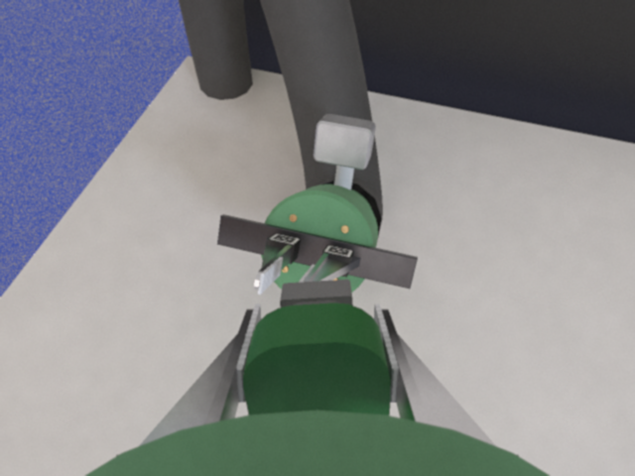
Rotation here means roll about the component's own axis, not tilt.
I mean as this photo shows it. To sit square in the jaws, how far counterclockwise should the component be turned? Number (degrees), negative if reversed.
-4
